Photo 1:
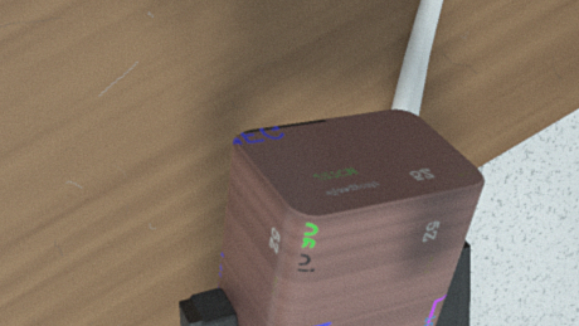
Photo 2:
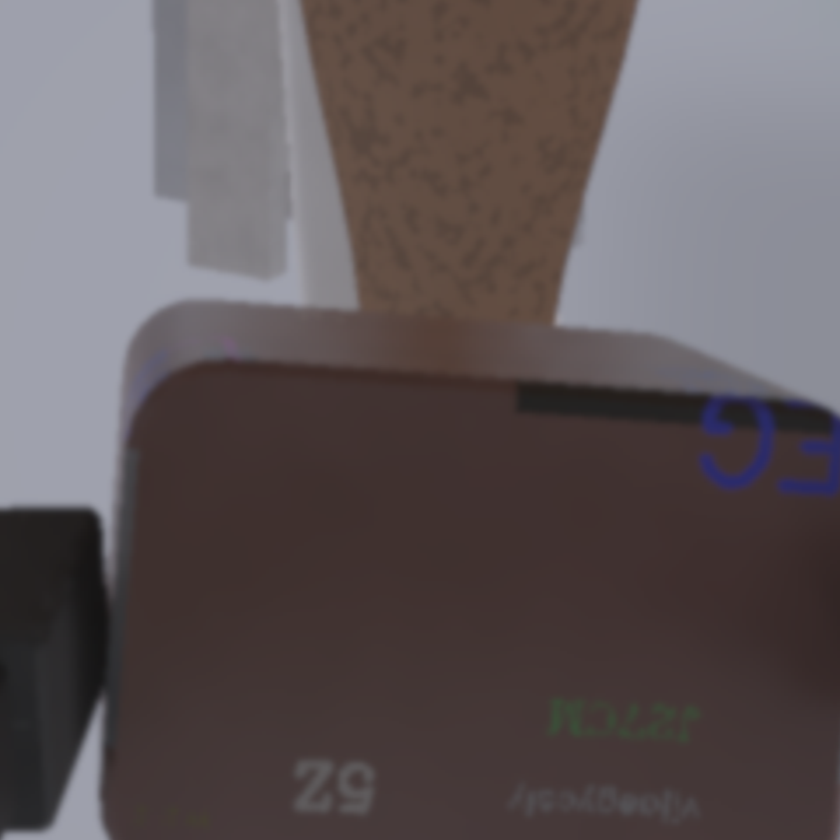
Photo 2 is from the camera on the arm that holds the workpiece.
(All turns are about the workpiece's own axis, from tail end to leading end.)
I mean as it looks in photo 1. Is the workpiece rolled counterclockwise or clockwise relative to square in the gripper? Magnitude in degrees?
6° counterclockwise
